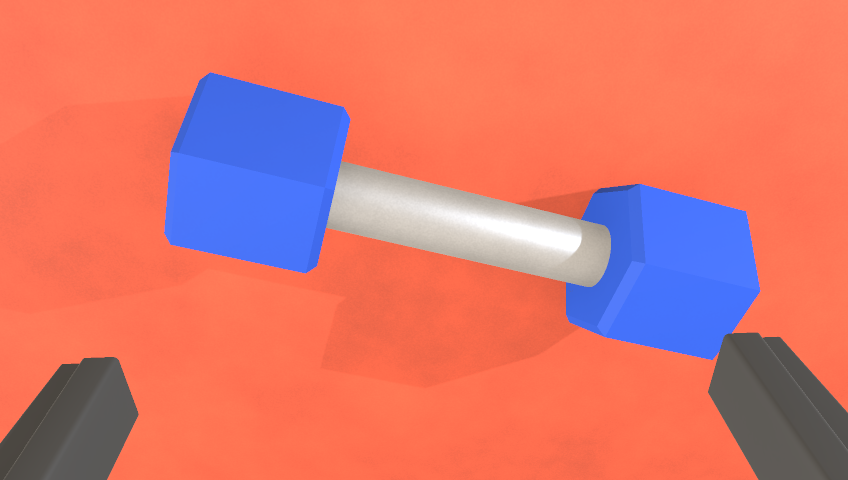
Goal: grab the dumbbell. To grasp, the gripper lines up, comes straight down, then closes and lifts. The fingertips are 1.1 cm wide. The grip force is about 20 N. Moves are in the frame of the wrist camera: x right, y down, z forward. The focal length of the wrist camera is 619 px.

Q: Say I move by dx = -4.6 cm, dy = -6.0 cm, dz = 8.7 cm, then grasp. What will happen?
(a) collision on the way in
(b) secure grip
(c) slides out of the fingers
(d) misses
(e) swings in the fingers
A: c

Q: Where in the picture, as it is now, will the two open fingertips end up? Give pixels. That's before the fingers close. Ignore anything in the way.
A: [115, 124] and [435, 113]
